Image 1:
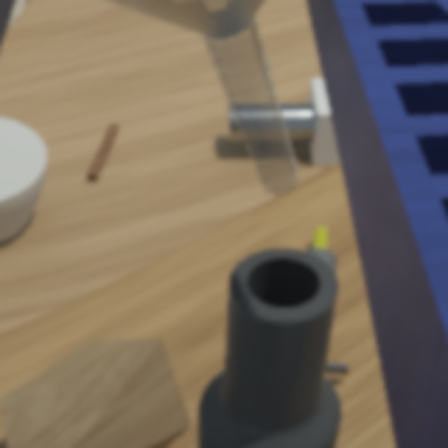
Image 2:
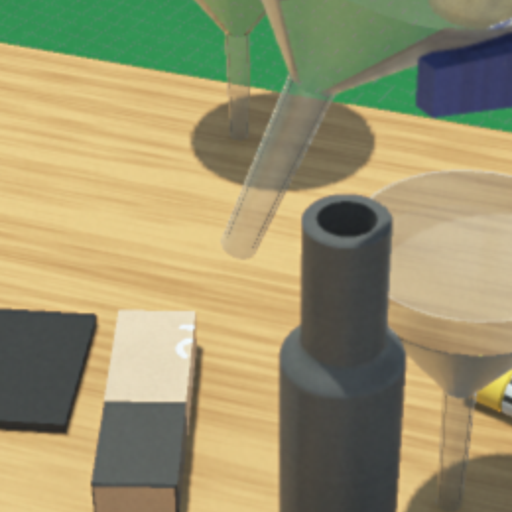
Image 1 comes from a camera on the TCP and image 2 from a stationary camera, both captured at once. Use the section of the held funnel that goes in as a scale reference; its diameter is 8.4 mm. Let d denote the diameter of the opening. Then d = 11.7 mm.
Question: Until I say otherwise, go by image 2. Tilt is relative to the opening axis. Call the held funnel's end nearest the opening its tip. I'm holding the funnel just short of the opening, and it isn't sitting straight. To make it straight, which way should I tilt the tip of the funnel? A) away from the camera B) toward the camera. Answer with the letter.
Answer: B
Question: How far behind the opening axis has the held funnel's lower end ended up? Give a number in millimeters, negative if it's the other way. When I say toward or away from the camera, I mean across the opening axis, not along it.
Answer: -12
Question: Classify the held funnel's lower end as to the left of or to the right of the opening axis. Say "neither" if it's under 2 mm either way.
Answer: Left
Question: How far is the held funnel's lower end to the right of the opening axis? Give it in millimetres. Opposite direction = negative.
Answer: -20
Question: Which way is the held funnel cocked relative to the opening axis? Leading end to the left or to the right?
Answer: Left
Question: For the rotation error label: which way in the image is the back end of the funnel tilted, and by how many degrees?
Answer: Right, 19°
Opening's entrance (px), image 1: (283, 282)
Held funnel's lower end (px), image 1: (280, 180)
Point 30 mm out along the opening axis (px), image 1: (296, 133)
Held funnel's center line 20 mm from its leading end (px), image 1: (256, 108)
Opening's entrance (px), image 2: (347, 218)
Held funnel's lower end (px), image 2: (238, 246)
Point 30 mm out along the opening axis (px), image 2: (351, 83)
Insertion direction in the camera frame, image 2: [-0.02, 0.79, 0.62]
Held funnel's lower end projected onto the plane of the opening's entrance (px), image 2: (238, 256)
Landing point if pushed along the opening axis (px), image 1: (280, 190)
